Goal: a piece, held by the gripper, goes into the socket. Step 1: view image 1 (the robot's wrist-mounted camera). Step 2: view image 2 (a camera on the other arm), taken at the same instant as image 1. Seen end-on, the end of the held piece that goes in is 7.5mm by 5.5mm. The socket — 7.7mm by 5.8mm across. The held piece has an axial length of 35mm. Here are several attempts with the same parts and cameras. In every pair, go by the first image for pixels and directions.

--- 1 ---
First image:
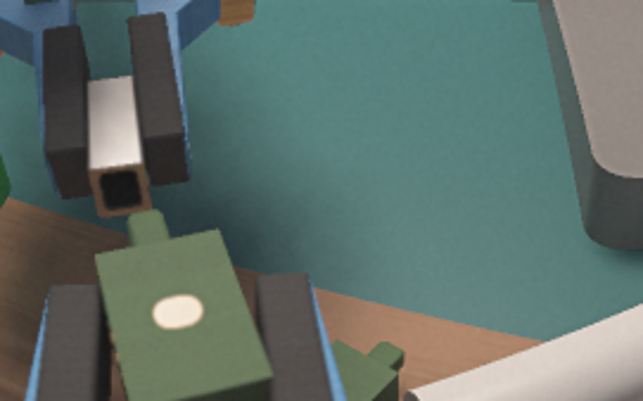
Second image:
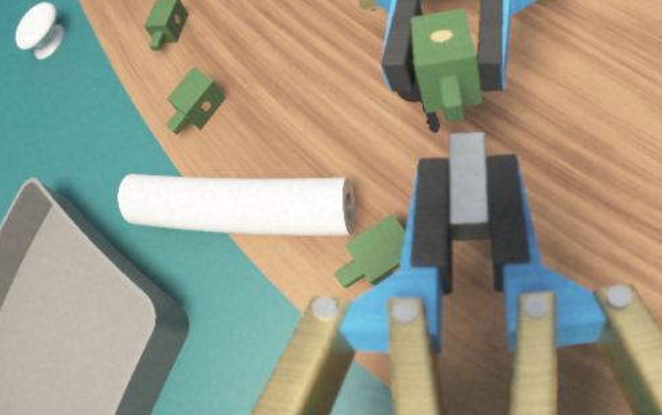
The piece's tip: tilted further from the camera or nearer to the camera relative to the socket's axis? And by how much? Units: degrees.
Nearer, 5°
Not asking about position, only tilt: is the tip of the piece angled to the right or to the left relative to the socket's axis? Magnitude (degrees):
Left, 7°
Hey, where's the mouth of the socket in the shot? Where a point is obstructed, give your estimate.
(120, 190)
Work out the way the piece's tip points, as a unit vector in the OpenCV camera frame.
[-0.29, -0.61, 0.74]

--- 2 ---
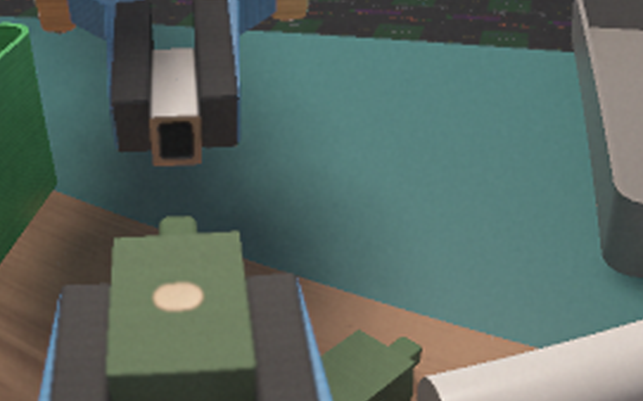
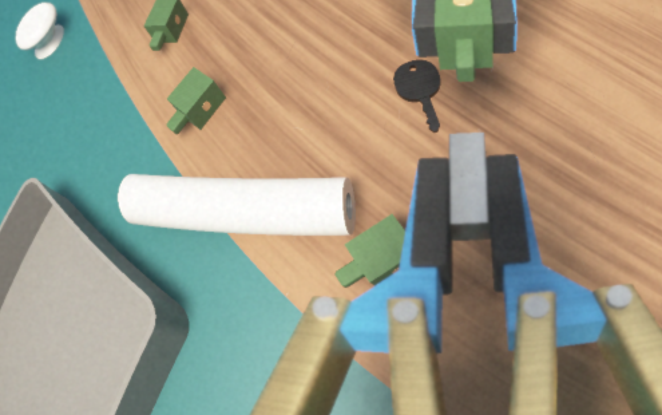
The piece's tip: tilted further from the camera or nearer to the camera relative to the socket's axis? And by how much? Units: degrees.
0°
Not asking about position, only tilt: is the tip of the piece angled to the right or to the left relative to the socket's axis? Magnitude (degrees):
0°
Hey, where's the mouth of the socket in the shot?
(176, 141)
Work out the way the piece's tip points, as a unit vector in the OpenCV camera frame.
[-0.08, -0.50, 0.86]
